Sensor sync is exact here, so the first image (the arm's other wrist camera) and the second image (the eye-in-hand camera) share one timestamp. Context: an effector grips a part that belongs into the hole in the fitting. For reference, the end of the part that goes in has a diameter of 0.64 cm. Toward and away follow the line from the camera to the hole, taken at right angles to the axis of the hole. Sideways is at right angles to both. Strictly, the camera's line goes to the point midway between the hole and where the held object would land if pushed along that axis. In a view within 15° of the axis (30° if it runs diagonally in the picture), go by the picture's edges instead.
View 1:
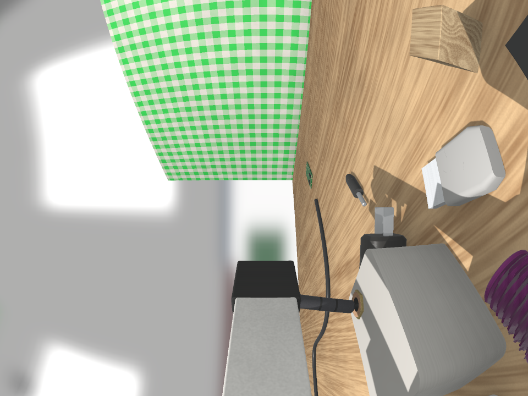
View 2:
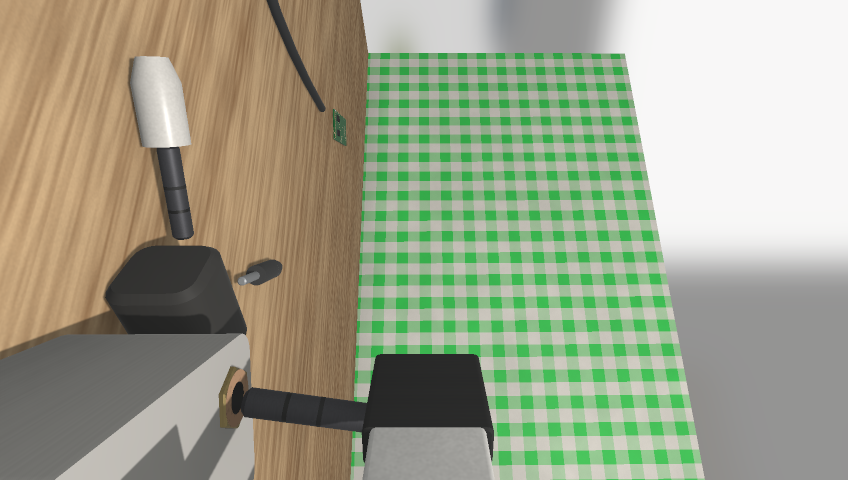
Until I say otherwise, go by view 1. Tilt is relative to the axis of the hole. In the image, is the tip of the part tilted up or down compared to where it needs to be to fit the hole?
down

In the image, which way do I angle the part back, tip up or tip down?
Tip up

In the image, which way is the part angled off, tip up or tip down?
Tip down

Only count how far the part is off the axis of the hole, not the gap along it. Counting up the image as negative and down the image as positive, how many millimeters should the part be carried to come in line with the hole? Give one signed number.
-1.0 mm

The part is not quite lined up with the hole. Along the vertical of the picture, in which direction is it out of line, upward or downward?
Downward

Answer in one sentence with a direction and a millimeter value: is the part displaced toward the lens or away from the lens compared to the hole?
It is displaced 1.0 mm toward the lens.

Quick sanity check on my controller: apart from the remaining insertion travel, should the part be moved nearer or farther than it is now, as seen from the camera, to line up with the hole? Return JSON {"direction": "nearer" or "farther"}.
{"direction": "farther"}

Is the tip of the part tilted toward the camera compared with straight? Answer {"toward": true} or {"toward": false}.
{"toward": false}

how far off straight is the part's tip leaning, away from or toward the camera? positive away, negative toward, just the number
+7°

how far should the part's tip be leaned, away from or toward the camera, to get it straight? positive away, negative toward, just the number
-7°
